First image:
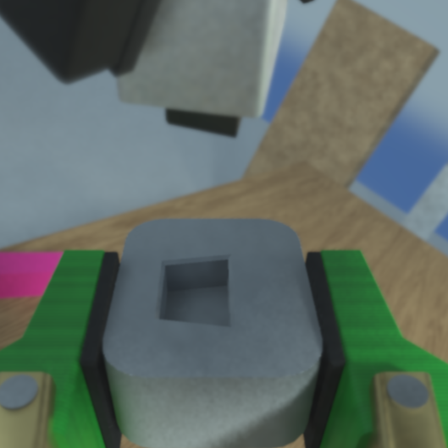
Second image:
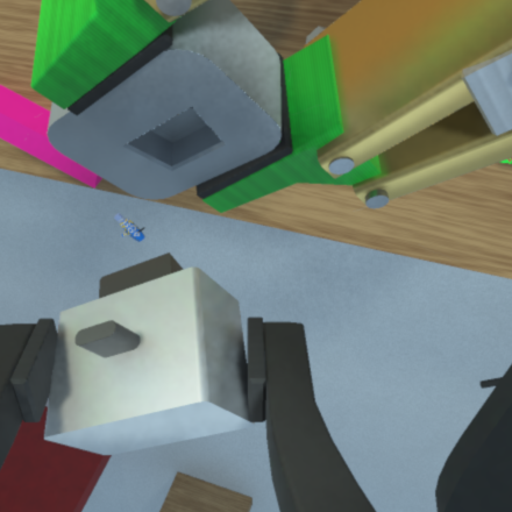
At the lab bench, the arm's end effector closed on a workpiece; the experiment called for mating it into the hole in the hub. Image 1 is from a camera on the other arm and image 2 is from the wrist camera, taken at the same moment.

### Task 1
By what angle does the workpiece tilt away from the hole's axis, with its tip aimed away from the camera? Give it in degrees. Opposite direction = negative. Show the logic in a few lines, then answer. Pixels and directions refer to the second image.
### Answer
If it were straight, the workpiece would be seen about 66° from end-on
It's seen about 60° from end-on
Its rear end leans 66 - 60 = 6° toward the camera, so its tip points away from the camera
Answer: 6
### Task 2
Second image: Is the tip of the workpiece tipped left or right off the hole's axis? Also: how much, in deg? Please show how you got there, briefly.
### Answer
Tip at (149, 275)
20 mm back along its center line: (149, 390)
If it were straight, that would be at (140, 394)
The difference has a component of 9.0 px right
At about 6.66 px/mm, that's 9.0 / 6.66 = 1.4 mm
Its rear end leans asin(1.4 / 20) = 4° that way, so its tip points left
Answer: 4° left
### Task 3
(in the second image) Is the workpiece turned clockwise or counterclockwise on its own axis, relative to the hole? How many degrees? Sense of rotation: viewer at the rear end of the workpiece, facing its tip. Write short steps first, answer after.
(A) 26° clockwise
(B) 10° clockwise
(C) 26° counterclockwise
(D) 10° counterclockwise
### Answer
Across its tip, its midline runs from (118, 286) to (182, 263)
Matched to the hole, that would run from (122, 288) to (177, 260)
So it's rolled about 10° clockwise
Answer: B
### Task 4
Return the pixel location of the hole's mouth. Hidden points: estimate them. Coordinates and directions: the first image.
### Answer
(195, 287)
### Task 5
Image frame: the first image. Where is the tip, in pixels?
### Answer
(210, 105)
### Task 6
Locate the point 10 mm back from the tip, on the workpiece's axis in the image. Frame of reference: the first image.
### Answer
(213, 16)
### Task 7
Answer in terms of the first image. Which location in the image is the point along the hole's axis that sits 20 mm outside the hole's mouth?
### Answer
(192, 165)
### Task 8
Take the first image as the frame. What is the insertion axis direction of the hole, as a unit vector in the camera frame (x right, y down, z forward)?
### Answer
[0.00, 0.76, 0.65]
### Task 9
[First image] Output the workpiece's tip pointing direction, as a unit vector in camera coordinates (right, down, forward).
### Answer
[-0.03, 0.67, 0.74]
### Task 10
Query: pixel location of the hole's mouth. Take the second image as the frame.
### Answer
(177, 143)
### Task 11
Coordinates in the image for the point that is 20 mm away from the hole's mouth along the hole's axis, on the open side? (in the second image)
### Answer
(171, 241)
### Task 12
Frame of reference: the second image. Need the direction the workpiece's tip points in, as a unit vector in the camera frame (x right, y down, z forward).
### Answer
[-0.06, -0.89, 0.44]
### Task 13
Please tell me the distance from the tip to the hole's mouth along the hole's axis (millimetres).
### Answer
26.6
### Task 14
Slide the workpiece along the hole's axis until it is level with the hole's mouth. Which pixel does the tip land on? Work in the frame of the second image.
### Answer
(159, 141)
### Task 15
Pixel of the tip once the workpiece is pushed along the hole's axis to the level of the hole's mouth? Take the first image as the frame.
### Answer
(211, 278)
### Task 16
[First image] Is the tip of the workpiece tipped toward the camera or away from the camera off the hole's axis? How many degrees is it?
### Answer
7° away
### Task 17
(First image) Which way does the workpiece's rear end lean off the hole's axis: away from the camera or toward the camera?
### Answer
Toward
